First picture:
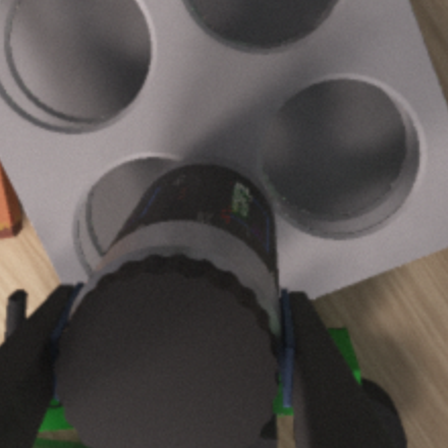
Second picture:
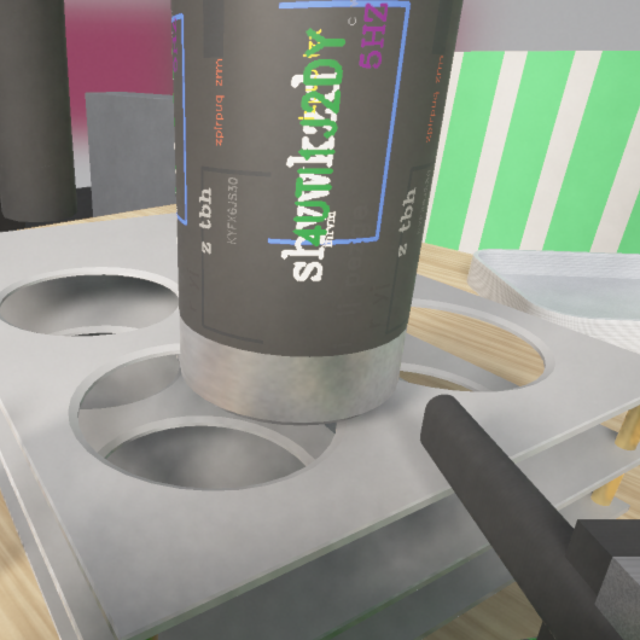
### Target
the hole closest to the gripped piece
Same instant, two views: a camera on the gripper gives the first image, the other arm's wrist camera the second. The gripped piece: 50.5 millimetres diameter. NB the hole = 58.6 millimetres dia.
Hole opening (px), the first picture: (155, 233)
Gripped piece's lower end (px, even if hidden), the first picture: (206, 221)
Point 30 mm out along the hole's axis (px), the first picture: (144, 260)
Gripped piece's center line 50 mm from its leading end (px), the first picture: (195, 266)
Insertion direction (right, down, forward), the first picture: [0.02, -0.22, 0.98]
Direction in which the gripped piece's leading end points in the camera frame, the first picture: [0.04, -0.20, 0.98]
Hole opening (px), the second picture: (207, 400)
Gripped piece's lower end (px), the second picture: (286, 372)
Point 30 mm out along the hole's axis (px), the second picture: (211, 275)
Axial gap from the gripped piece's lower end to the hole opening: 3.3 mm
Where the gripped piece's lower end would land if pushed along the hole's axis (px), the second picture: (284, 384)
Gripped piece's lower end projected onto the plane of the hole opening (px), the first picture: (207, 218)
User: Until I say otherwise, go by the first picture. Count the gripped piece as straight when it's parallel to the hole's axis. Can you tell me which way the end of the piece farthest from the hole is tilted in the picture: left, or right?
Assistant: Left
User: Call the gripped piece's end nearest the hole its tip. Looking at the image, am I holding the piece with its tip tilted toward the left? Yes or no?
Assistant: No
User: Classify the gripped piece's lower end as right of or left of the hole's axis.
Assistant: Right
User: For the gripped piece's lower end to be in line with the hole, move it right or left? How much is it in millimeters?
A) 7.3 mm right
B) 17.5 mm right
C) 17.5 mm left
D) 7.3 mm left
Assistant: C
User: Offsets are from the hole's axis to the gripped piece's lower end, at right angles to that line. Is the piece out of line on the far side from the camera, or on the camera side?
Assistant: On the camera side, 10.9 mm.
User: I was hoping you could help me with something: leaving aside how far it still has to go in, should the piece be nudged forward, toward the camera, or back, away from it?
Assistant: back
